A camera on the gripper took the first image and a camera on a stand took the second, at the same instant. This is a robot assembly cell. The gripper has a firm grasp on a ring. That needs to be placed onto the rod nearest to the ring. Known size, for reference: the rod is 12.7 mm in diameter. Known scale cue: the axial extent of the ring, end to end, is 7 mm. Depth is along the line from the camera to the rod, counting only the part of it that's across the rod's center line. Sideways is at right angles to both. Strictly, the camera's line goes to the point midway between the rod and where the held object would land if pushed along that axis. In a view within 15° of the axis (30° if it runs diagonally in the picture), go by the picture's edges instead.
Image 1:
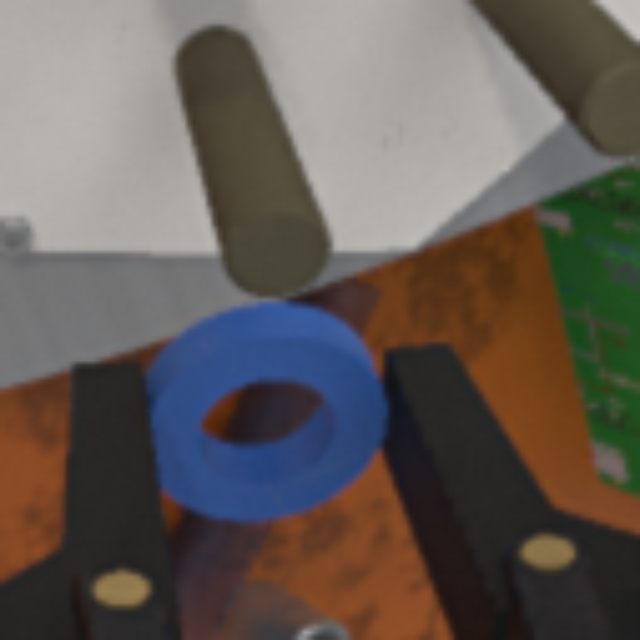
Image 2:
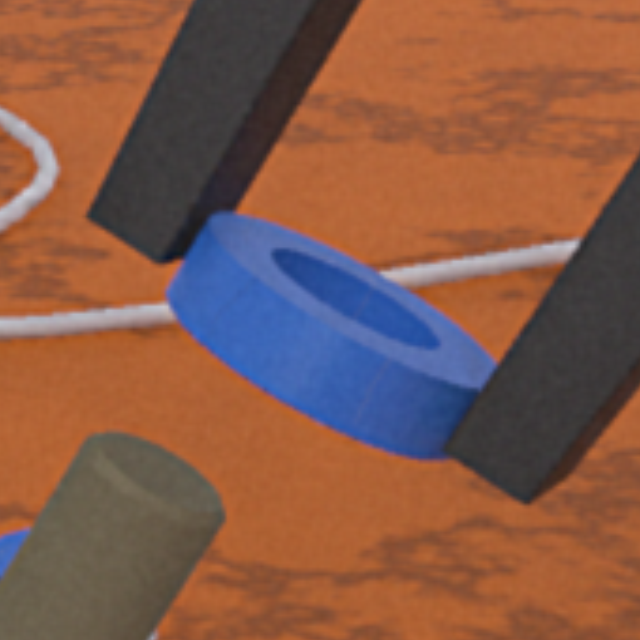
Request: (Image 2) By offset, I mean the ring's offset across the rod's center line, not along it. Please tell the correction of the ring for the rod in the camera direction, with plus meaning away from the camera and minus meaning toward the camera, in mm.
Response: -12 mm
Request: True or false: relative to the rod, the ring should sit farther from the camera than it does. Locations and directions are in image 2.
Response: False
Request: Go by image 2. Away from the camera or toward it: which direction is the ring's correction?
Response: Toward the camera.
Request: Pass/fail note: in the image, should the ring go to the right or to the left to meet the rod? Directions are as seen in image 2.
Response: To the left
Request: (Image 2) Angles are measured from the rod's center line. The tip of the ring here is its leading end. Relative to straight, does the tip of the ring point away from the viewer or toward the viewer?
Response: toward
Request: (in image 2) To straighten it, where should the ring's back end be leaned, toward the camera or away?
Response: It should be leaned toward the camera.
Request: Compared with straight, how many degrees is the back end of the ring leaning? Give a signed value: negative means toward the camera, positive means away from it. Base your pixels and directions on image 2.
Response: +3°
